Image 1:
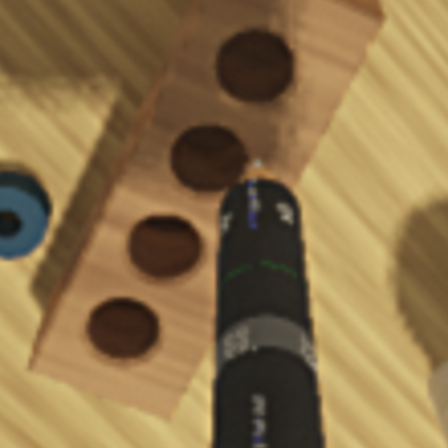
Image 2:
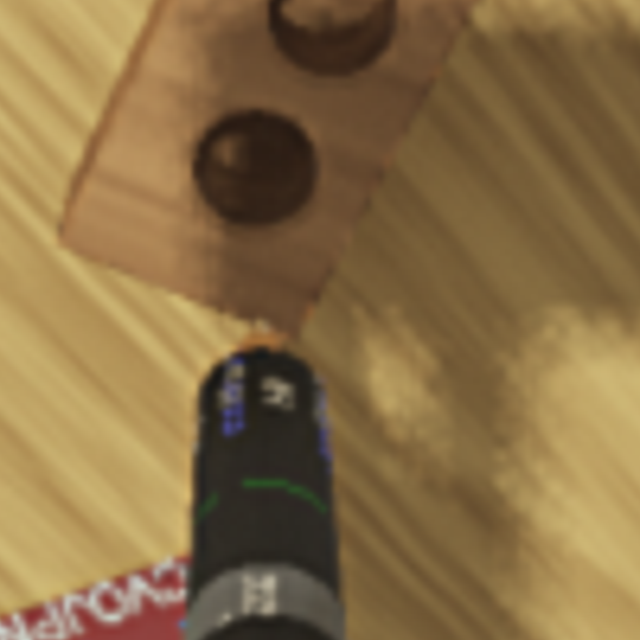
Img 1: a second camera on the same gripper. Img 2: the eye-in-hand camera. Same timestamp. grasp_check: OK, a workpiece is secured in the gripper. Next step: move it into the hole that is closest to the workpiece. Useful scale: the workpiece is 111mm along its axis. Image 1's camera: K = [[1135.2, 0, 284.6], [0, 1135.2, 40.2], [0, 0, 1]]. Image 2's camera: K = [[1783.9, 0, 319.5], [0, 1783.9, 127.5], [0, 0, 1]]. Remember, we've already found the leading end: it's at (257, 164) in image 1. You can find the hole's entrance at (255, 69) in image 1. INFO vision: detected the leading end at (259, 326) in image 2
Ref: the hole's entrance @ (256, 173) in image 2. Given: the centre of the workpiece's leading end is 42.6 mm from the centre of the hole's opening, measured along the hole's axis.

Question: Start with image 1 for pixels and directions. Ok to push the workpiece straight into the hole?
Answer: Yes. It's lined up and straight, so slide it straight in.
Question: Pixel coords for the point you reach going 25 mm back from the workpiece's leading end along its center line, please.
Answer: (260, 242)
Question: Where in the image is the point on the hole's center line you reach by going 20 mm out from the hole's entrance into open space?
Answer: (256, 109)
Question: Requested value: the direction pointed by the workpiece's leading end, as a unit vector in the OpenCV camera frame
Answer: [-0.04, -0.36, 0.93]
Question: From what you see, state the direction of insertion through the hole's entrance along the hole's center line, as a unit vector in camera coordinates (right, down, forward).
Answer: [-0.03, -0.35, 0.94]
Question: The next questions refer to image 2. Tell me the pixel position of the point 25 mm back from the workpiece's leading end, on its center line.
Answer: (261, 449)
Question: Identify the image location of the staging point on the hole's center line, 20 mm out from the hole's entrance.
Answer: (257, 238)
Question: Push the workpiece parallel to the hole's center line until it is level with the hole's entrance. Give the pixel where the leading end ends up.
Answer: (255, 173)
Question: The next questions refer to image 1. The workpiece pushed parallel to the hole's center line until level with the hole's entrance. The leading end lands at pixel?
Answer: (255, 69)
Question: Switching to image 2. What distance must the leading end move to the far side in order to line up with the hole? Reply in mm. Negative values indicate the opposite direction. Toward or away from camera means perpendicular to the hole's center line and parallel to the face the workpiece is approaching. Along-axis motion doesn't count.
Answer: 0
